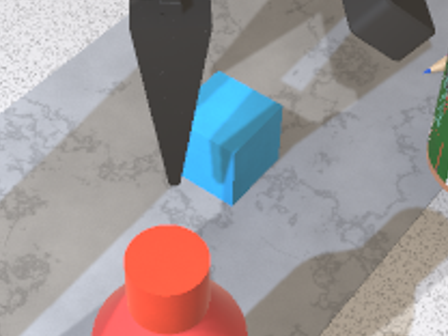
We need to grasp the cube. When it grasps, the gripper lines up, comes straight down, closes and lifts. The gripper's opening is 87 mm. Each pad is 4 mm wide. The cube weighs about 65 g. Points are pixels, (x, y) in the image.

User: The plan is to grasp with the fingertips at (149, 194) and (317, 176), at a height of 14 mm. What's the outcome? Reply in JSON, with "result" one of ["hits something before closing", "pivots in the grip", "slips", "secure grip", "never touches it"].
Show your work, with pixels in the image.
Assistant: Way in: clear.
The fingers overlap it by 28 mm from their tips.
They meet a corner or a slope.
That's too steep for friction to hold.
Answer: {"result": "slips"}
